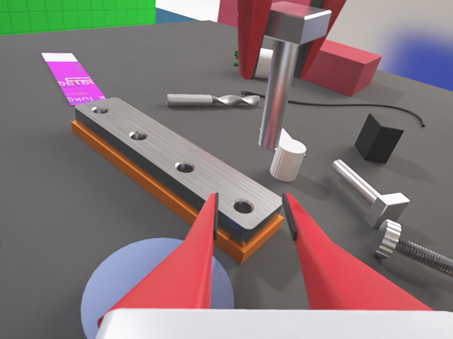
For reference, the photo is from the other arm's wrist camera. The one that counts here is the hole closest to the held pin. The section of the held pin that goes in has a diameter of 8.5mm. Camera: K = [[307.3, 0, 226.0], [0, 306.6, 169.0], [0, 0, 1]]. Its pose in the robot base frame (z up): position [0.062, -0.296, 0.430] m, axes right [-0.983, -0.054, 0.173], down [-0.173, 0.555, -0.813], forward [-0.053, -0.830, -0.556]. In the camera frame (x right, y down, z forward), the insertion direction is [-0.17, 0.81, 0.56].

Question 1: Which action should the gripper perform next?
Swing the held pin's rear end 5° to the right and 5° away from the viewer, pivoting on its bottom. Move the held pin 3.3 mm to the left and 3.5 mm toward the viewer. Then push it straight in.
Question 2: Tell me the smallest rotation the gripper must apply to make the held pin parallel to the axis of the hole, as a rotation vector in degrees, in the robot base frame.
[4, -6, 0]
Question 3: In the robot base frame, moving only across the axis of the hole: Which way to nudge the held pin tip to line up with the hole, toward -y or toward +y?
+y
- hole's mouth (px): (243, 206)
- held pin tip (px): (268, 144)
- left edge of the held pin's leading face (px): (259, 143)
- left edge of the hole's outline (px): (234, 203)
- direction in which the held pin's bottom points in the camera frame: [-0.07, 0.79, 0.61]
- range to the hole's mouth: 14.4 cm
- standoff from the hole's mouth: 32.4 mm
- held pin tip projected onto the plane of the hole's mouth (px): (251, 203)
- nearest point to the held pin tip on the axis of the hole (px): (259, 146)
